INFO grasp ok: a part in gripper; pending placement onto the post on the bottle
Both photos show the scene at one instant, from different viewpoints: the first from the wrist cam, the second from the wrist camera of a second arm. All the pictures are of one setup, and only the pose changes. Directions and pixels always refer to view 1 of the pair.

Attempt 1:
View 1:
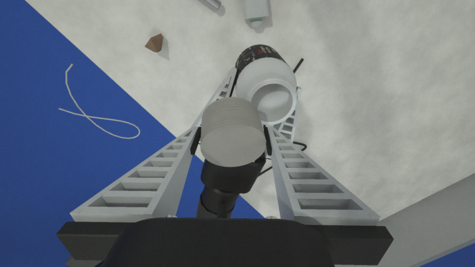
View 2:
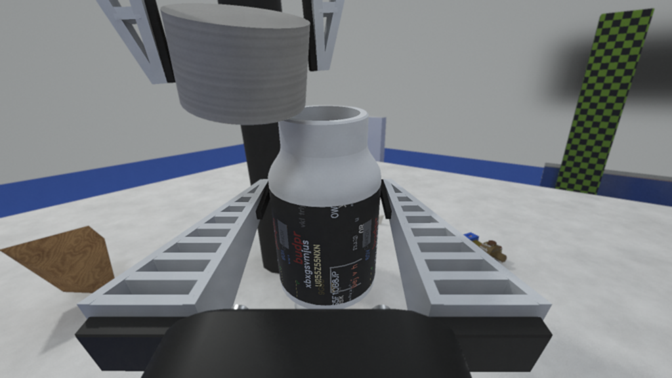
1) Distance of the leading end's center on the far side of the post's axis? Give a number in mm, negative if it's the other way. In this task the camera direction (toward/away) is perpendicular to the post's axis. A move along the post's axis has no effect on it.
3.2
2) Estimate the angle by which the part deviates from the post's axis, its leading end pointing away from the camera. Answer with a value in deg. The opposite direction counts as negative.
-13
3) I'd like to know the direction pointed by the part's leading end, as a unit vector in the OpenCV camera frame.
[-0.09, -0.72, 0.69]

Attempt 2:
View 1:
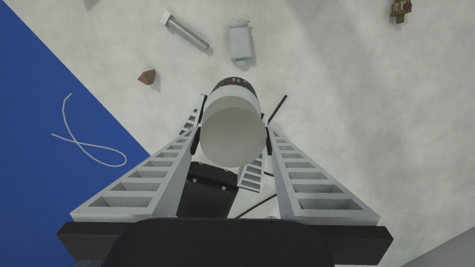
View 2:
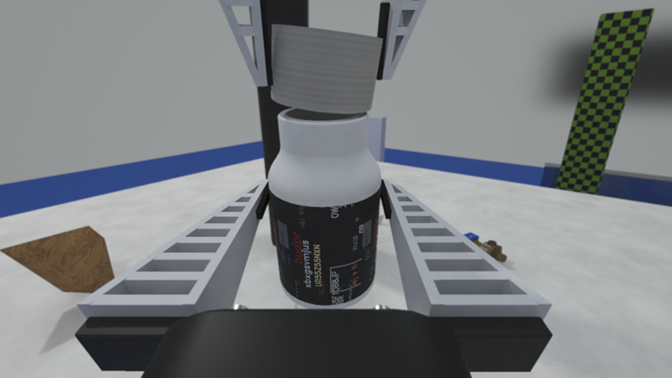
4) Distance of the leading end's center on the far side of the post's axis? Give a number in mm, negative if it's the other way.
-3.5
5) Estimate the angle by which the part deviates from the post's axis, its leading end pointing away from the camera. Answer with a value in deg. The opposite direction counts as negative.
-2
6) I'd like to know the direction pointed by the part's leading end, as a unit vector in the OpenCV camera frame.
[-0.10, -0.43, 0.90]
